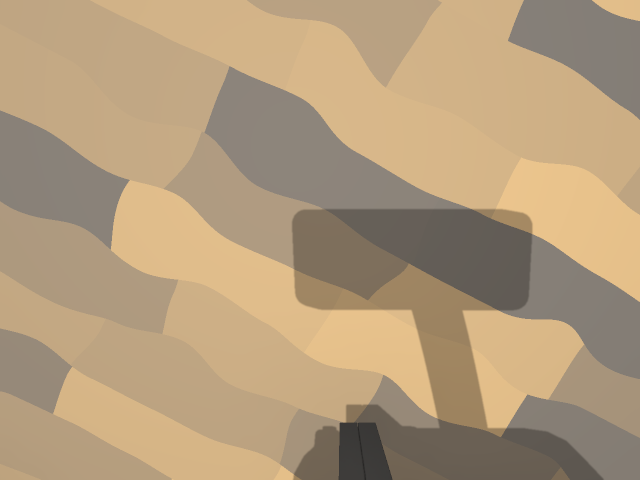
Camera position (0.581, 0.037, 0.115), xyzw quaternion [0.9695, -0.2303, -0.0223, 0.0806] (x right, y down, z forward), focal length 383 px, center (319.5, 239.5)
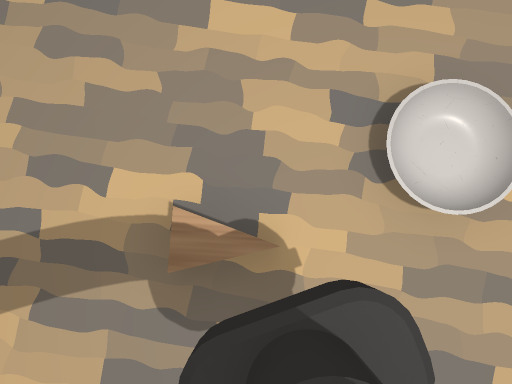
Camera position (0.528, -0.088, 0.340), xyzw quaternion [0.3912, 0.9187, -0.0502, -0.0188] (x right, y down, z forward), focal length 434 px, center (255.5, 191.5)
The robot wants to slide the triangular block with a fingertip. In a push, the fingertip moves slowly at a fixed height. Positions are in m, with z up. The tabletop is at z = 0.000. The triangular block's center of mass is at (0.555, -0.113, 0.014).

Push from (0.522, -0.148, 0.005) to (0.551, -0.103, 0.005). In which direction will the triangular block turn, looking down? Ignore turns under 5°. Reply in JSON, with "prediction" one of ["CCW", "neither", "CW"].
{"prediction": "CW"}
